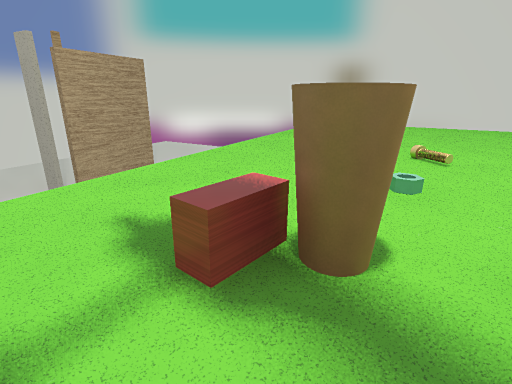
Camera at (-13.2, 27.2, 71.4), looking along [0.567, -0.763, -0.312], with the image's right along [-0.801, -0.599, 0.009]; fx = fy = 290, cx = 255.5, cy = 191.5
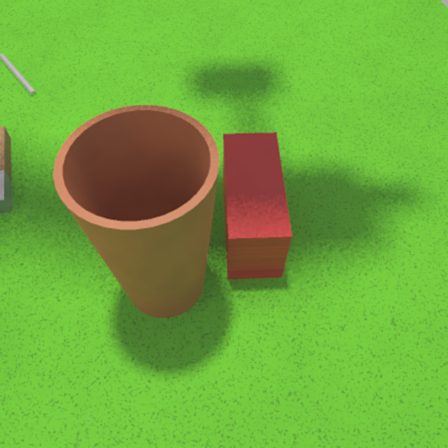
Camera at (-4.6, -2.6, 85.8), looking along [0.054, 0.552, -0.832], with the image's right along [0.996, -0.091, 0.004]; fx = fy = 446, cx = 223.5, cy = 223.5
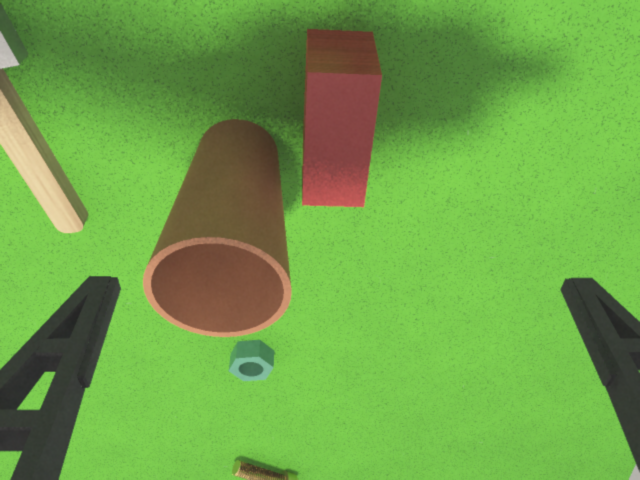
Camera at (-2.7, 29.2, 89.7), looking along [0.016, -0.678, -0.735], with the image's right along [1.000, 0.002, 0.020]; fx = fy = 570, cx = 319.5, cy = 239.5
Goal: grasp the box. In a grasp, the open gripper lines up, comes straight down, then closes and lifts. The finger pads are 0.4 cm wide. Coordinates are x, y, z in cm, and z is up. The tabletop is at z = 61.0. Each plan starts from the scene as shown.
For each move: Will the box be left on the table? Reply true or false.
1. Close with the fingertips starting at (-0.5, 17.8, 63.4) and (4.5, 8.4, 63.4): true
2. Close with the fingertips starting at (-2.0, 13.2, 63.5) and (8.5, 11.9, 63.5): true
